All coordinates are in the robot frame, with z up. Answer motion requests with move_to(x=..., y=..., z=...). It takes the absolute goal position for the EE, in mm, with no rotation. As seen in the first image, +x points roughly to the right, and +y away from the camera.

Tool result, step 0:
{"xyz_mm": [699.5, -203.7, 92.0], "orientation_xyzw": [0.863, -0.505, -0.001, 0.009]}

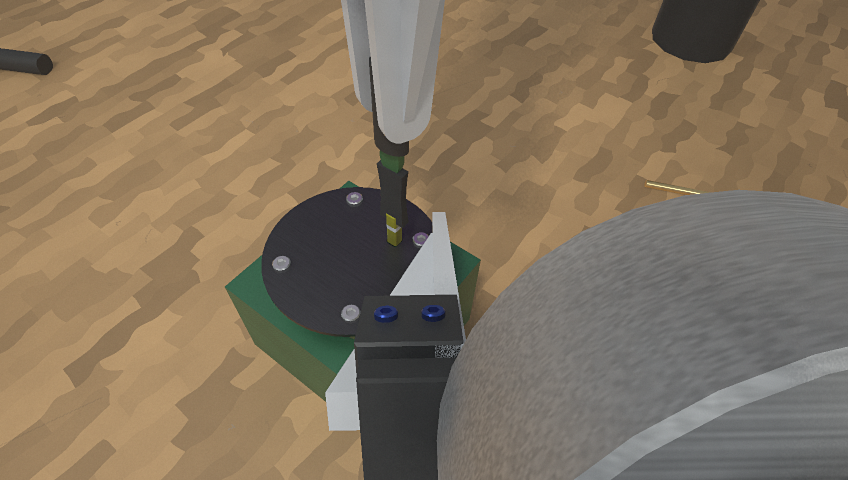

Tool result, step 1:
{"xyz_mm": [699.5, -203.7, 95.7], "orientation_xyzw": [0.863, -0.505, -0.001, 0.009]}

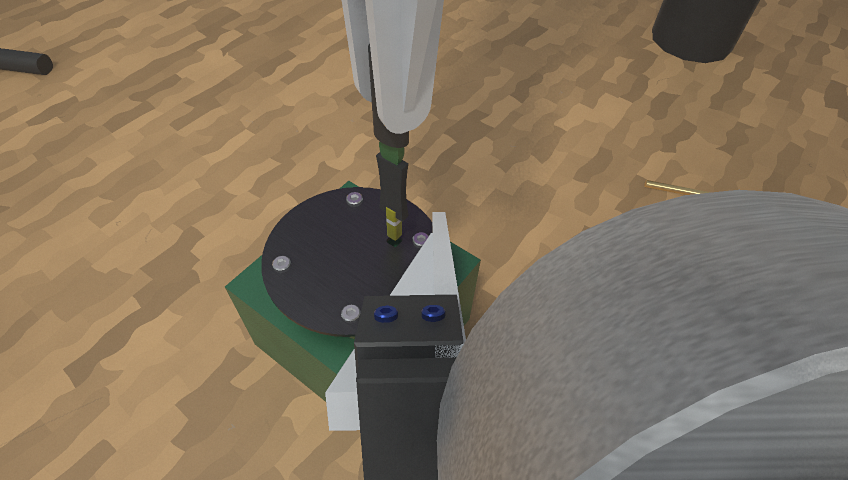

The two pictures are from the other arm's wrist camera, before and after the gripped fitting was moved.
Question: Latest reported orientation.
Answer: [0.863, -0.505, -0.001, 0.009]

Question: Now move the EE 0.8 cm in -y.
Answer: move_to(x=699.5, y=-211.7, z=95.7)
